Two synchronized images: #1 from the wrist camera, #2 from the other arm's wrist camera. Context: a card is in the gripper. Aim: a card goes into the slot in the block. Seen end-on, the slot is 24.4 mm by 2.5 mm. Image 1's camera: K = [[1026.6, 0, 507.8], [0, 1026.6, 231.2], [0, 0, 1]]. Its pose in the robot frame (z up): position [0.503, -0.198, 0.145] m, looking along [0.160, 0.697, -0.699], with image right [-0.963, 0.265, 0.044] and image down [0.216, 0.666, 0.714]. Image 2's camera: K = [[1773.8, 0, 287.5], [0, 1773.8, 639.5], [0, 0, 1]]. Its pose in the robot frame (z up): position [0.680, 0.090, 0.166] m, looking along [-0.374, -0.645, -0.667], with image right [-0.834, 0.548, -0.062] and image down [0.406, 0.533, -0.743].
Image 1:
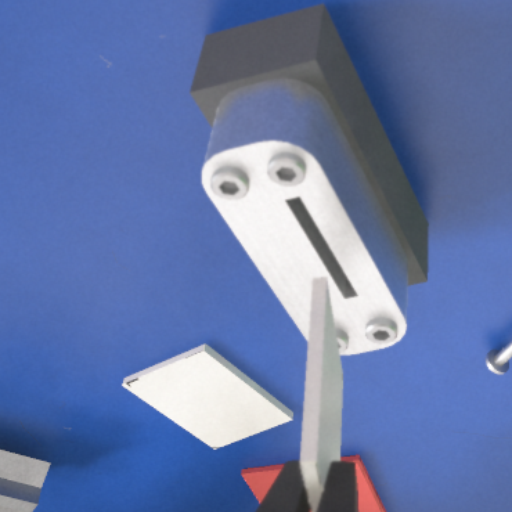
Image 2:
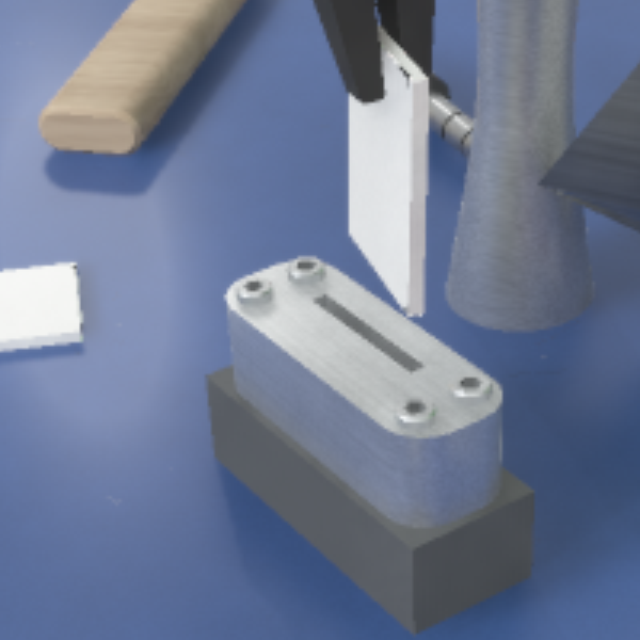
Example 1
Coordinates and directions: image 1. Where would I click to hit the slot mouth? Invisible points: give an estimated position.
[323, 250]

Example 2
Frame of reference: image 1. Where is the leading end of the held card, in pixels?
[328, 328]

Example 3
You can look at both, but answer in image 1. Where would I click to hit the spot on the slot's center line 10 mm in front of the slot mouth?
[318, 297]

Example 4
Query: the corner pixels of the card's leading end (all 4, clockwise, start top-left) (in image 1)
[312, 276], [326, 275], [343, 374], [330, 375]

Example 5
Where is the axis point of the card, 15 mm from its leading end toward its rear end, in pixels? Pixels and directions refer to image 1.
[324, 407]

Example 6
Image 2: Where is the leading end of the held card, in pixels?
[384, 273]

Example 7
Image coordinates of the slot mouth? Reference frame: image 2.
[366, 332]

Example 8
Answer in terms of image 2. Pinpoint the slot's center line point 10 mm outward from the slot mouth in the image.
[364, 269]

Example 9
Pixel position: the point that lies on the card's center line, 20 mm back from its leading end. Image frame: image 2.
[386, 133]

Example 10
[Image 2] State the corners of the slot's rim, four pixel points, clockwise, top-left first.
[311, 299], [325, 294], [425, 366], [410, 372]

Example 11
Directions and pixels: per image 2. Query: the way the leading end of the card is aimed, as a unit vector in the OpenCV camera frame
[0.03, 0.76, 0.65]

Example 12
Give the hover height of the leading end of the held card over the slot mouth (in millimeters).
11.9

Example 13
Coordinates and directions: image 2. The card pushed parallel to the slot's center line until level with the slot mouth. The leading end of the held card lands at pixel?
[387, 348]

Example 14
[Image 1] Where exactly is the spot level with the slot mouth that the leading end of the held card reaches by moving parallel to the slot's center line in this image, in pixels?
[334, 271]

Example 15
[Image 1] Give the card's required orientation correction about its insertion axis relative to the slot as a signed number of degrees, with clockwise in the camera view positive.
-16°

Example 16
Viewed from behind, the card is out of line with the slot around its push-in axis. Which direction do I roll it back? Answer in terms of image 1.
Counterclockwise

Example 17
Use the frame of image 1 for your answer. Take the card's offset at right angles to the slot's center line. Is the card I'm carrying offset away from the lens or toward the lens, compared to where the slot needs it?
It's offset away from the lens.

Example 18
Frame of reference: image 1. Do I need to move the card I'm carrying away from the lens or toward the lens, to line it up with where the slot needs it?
I need to move it toward the lens.

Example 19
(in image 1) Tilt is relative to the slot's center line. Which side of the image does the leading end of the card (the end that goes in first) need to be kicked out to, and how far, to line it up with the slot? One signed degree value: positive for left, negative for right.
-2°
